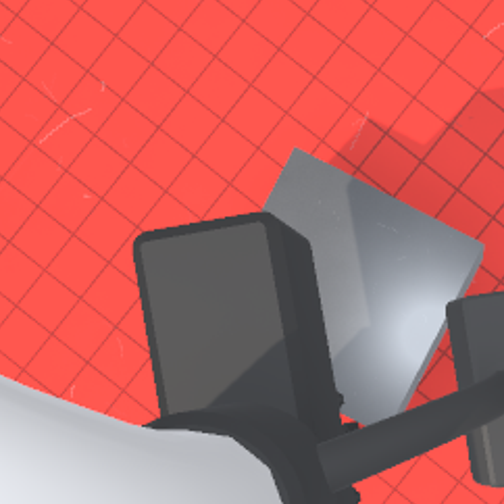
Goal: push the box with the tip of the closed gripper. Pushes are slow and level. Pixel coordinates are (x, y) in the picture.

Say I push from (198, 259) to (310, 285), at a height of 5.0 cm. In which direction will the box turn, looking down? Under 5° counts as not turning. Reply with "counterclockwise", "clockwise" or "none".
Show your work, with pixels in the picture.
In the picture, it goes mostly right.
The center of mass is at (348, 295). Projected to the push's height, it's at (343, 292).
The push's line passes through the center of mass.
Pushing right, through the center of mass, slides it with almost no turn.
Answer: none
